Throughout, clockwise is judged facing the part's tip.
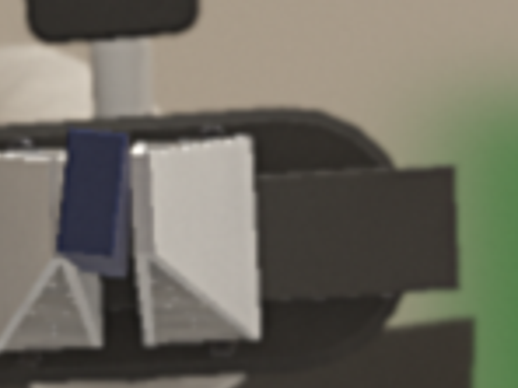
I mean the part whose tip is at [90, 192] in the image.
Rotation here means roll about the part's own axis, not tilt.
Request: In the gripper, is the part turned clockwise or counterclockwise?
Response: clockwise
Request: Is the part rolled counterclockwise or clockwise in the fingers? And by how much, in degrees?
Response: clockwise, 9 degrees
